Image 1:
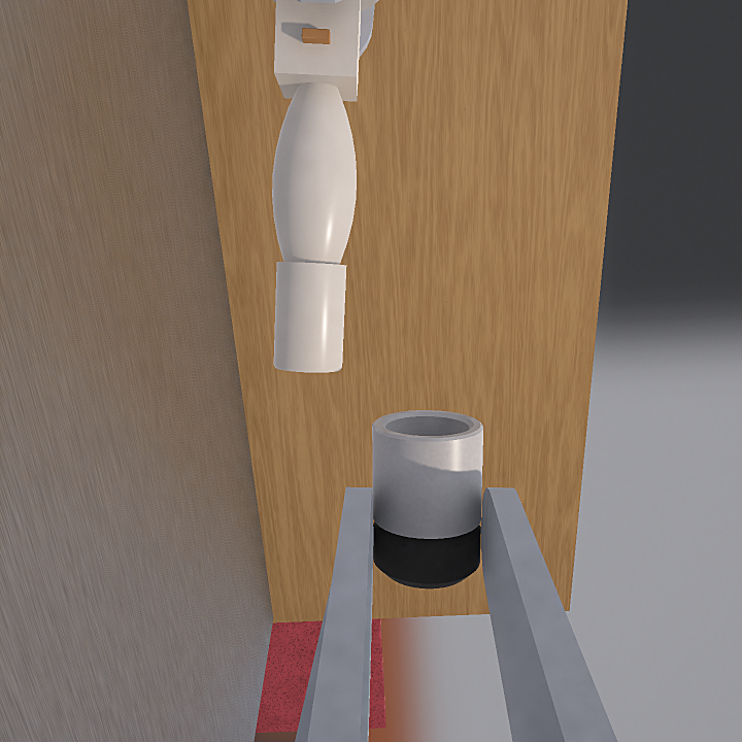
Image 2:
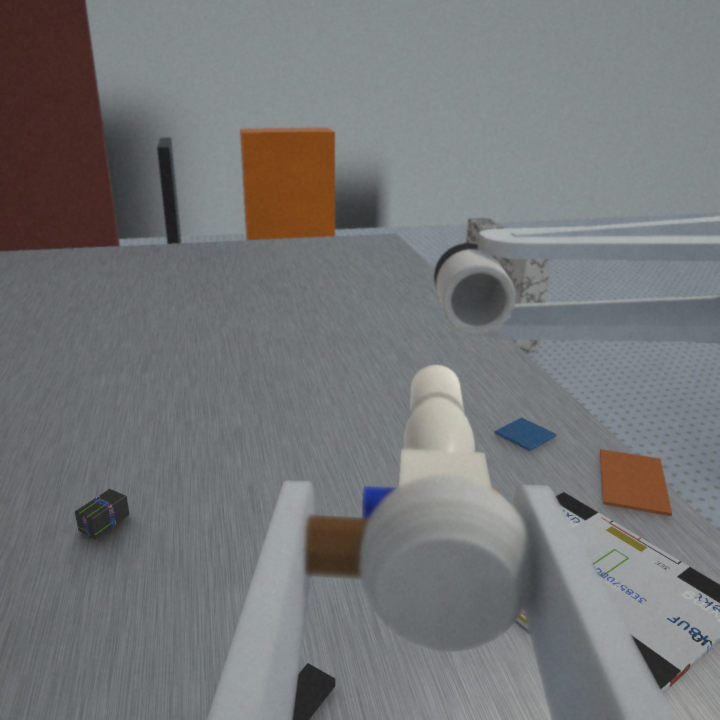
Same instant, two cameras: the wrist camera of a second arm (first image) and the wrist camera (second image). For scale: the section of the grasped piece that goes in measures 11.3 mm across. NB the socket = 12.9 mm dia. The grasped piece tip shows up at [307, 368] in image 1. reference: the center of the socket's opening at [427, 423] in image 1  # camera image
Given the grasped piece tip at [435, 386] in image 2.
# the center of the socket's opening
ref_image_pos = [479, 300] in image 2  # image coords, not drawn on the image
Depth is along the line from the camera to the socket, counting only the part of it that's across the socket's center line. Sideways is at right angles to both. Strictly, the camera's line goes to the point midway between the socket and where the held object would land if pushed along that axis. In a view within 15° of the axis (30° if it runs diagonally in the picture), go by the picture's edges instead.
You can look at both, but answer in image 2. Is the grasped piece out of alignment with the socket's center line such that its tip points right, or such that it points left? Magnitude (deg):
3° right
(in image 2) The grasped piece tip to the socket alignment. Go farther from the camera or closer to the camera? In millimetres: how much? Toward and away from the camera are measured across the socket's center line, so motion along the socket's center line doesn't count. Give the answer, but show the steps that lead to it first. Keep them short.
Image 2: tip at [435, 386], socket at [479, 300]
Image 1: tip at [307, 368], socket at [427, 423]
Let g be the gap along the axis, d the offset away from image 2's camera, and s the offset to the right in image 2
s ≈ -15.8 mm
In image 2 it looks 13.6 mm out along the axis: 0.34 g + 0.93 d + 0.14 s = 13.6
In image 1 it looks 8.7 mm out along the axis: 0.96 g - 0.11 d - 0.24 s = 8.7
Solving: g = 6.8 mm, d = 14.5 mm
=> 14.5 mm closer
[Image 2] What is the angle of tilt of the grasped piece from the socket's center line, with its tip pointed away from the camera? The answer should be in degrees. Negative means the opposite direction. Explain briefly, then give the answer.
If it were straight, the grasped piece would be seen about 26° from end-on
It's seen about 22° from end-on
Its back end leans 26 - 22 = 4° closer to the camera, so its tip points farther from the camera
=> 4
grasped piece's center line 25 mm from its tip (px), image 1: [313, 214]
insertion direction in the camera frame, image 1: [0.01, 0.98, 0.19]
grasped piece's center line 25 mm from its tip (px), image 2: [438, 433]
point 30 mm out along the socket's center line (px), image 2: [502, 348]
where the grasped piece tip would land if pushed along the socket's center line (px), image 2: [432, 374]
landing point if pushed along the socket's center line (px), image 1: [308, 408]
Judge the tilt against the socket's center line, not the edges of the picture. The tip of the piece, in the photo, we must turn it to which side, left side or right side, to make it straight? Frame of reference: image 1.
right
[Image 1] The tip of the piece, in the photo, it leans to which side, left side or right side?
left
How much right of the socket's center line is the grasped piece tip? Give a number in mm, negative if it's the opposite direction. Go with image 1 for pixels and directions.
-19.0
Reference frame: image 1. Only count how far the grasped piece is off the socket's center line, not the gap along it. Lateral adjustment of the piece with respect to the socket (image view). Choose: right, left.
Right
